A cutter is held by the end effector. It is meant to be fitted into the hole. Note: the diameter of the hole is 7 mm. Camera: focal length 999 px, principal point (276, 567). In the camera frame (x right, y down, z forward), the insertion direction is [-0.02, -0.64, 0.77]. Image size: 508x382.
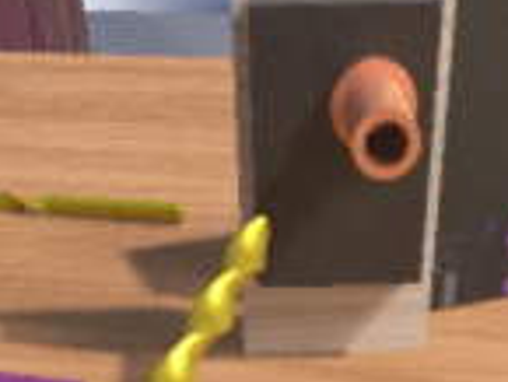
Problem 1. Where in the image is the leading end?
(259, 235)

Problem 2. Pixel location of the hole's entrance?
(386, 144)

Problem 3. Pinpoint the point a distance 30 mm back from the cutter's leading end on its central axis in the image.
(183, 366)

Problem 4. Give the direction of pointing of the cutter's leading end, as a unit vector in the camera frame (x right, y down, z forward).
[0.29, -0.73, 0.62]

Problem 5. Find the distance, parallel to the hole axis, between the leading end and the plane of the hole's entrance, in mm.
22.2 mm

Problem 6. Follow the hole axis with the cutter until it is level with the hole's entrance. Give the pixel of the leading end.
(257, 181)

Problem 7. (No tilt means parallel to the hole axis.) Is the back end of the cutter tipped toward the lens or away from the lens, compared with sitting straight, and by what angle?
Away from the lens, 6.4°

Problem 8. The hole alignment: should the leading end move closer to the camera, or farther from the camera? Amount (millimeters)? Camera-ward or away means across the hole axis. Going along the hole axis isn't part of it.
closer, 1.2 mm

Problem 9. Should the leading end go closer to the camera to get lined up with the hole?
yes

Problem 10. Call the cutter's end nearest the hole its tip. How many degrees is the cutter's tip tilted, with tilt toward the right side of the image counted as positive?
19.9°

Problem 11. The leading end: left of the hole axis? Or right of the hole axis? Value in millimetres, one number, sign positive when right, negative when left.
-20.4
